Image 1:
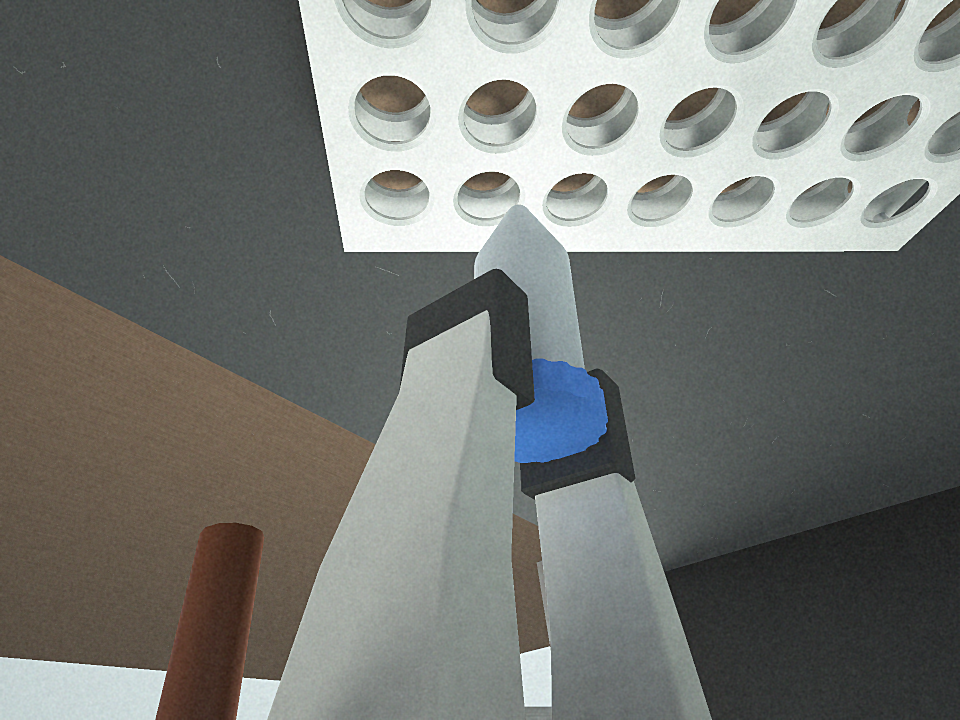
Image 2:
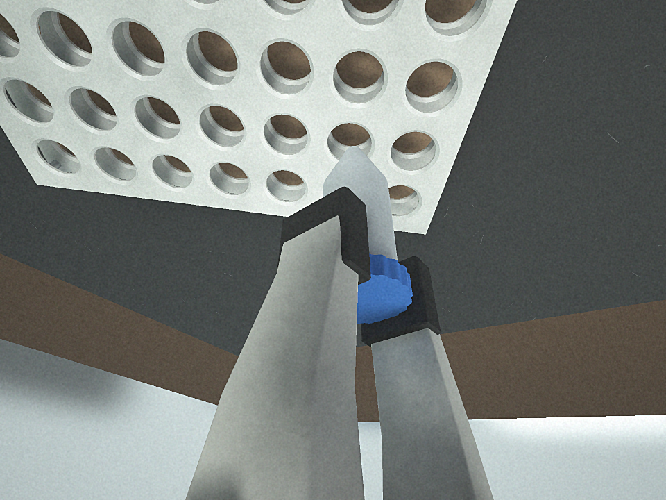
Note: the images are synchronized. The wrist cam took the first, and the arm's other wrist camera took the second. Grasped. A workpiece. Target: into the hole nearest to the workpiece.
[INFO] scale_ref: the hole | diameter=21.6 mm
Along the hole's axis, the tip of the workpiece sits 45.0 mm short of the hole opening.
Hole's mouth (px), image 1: (500, 117)
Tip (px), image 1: (518, 213)
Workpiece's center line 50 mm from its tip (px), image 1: (529, 387)
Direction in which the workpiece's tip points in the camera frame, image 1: [0.00, -0.80, 0.60]
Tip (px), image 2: (353, 151)
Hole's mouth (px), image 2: (358, 80)
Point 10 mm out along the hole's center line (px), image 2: (357, 90)
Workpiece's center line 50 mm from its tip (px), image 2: (359, 272)
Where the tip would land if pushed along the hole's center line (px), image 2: (359, 94)
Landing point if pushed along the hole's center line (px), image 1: (498, 99)

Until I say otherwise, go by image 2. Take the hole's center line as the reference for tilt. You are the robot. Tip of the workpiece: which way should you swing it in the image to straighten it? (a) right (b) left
a

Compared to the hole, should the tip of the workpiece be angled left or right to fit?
Right.

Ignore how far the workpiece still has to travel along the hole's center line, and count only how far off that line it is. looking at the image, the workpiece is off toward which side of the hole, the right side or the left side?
the right side

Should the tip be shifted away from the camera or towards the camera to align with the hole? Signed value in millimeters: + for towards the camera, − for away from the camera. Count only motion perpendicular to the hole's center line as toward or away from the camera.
6

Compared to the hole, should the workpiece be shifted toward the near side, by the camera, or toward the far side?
Toward the near side, 6 mm.

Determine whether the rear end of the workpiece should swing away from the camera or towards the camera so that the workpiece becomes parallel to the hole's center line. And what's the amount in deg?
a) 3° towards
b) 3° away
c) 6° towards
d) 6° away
c

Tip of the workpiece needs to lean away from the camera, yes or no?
Yes
